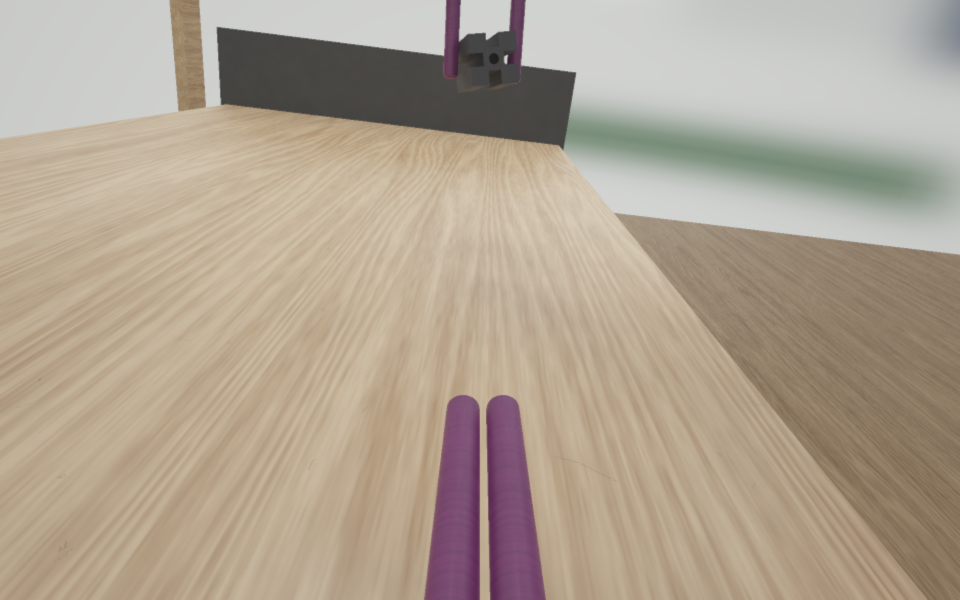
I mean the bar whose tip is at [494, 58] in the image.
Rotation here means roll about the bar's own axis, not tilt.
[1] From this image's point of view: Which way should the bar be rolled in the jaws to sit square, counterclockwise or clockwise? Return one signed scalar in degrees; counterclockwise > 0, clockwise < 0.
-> -9
